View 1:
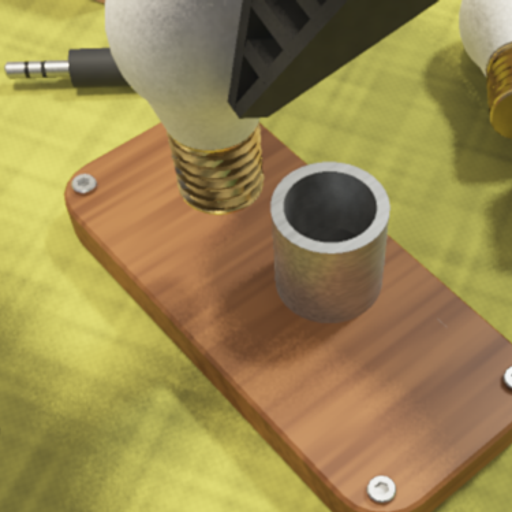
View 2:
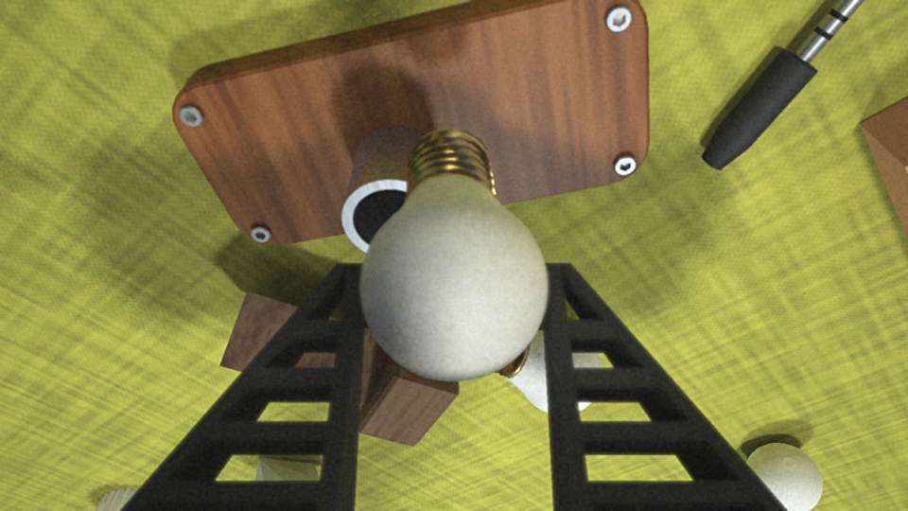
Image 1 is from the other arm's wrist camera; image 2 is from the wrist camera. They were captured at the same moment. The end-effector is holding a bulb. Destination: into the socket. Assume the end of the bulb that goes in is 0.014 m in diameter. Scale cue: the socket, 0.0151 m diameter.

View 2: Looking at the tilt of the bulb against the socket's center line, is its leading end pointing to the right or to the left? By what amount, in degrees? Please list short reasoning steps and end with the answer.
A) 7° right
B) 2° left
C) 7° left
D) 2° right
Leading end at (448, 162)
30 mm back along its center line: (453, 290)
If it were straight, that would be at (447, 289)
The difference has a component of 6.6 px to the right
At about 7.71 px/mm, that's 6.6 / 7.71 = 0.9 mm
Its rear end leans asin(0.9 / 30) = 2° that way, so its leading end points to the left
Answer: B
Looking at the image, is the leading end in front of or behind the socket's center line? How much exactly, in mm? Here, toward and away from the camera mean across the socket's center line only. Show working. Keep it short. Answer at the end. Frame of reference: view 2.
View 2: leading end at (448, 162), socket at (393, 222)
View 1: leading end at (221, 184), socket at (330, 206)
Let g be the gap along the axis, d the offset away from view 2's camera, and s the offset to the right in view 2
s ≈ 9.0 mm
In view 2 it looks -11.1 mm out along the axis: 0.63 g + 0.78 d - 0.05 s = -11.1
In view 1 it looks -17.4 mm across the axis (right is positive): 0.92 d - 0.39 s = -17.4
Solving: g = 1.8 mm, d = -15.1 mm
Answer: in front, 15.1 mm
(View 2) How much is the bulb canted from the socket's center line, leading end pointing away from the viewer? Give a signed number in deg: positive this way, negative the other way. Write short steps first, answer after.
Leading end at (448, 162)
30 mm back along its center line: (453, 290)
If it were straight, that would be at (447, 289)
The difference has a component of 0.0 px away from the viewer
At about 5.48 px/mm, that's 0.0 / 5.48 = 0.0 mm
Its rear end leans asin(0.0 / 30) = 0° that way
Answer: 0
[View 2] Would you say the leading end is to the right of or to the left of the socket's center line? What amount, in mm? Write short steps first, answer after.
Leading end at (448, 162), socket at (393, 222)
Gap along the axis ≈ 1.8 mm
Pushed straight in, it lands at (448, 157)
Its miss has a component of 50.5 px to the right
Scale that way ≈ 5.62 px/mm
Offset = 50.5 / 5.62 = 9.0 mm
Answer: right, 9.0 mm
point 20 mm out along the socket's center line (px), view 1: (332, 109)
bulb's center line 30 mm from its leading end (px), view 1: (198, 20)
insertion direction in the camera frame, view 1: [-0.03, 0.50, 0.86]
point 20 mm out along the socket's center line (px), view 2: (383, 300)
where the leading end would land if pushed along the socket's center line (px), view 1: (222, 192)
